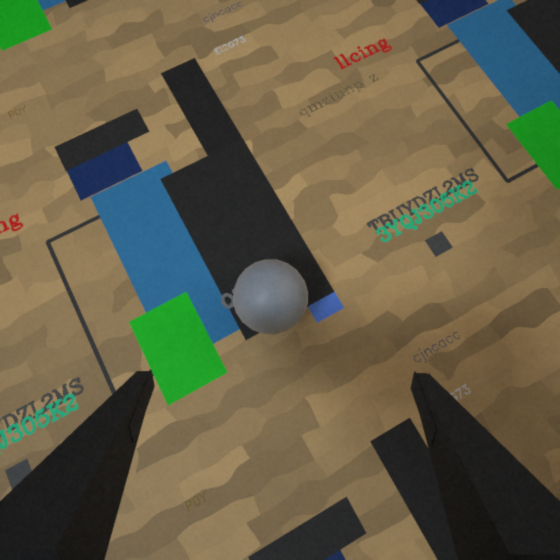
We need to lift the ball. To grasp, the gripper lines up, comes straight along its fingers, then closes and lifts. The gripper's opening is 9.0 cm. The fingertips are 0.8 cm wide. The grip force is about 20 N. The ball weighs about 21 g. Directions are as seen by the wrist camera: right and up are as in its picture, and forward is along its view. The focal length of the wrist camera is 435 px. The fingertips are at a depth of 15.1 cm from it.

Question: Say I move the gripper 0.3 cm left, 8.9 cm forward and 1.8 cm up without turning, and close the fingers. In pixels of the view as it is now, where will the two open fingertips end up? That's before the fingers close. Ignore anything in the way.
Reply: (195, 308) and (358, 310)

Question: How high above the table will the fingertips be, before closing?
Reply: 1.5 cm

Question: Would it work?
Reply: Yes.

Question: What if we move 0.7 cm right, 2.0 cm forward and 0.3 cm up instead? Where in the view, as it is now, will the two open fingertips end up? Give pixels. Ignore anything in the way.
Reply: (186, 358) and (415, 359)

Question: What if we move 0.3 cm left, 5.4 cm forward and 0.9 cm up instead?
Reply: (180, 333) and (370, 335)
